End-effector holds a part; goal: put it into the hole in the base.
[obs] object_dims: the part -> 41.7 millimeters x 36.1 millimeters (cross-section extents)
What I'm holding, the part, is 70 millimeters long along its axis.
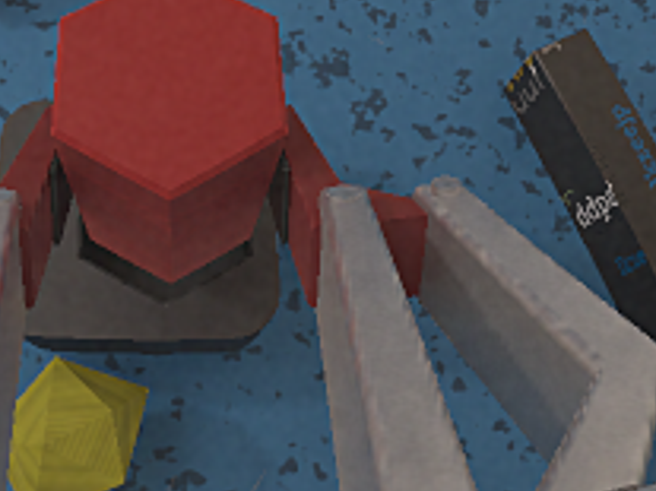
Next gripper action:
It's lined up and straight, so slide it straight in.
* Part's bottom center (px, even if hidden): [170, 199]
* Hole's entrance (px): [164, 212]
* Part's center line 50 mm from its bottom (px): [169, 121]
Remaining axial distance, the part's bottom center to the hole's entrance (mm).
Unclear at this size: about 10 to 32 mm. A closer look would settle it.
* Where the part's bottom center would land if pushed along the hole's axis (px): [170, 217]
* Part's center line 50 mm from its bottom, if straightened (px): [169, 121]
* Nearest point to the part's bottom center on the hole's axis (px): [164, 193]
